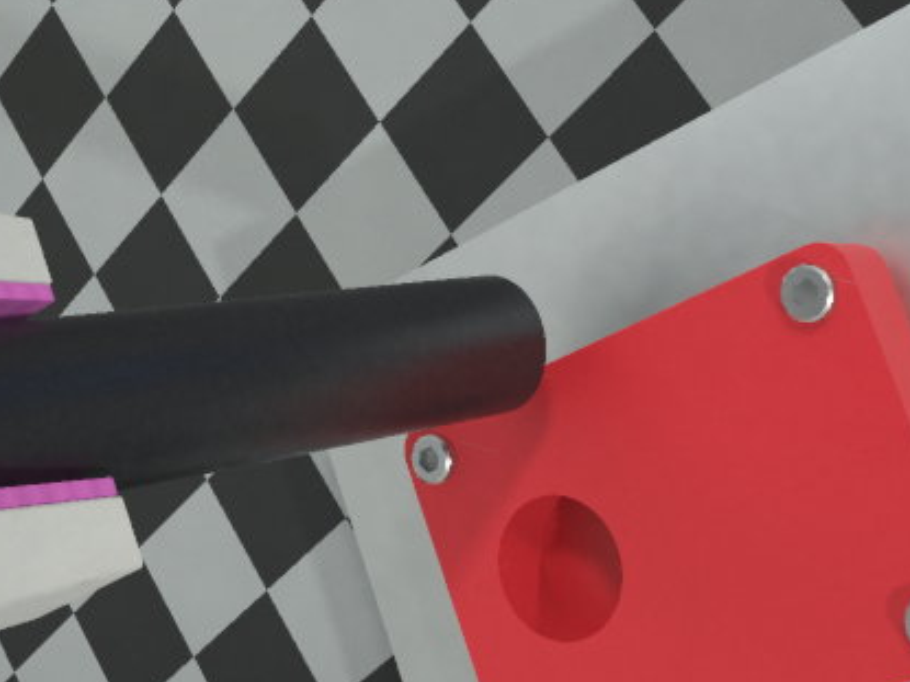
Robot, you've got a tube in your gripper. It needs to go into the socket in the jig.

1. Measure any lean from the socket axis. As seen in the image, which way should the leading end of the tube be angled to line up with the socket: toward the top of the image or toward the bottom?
bottom

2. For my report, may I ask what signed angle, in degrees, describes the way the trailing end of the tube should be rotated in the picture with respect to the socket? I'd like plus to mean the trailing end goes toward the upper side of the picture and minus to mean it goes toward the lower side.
+2°

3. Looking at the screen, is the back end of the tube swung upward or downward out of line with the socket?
downward

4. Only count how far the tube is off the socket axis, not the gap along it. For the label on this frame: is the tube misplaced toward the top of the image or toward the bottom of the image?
Top

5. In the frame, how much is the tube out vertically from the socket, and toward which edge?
29.6 mm, toward the top edge

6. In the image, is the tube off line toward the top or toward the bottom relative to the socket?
Toward the top

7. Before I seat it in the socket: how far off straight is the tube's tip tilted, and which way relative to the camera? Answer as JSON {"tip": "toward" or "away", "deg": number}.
{"tip": "toward", "deg": 7}

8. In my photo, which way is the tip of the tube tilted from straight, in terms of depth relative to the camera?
Toward the camera

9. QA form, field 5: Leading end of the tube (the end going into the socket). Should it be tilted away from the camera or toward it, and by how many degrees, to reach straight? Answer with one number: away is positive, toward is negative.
7°
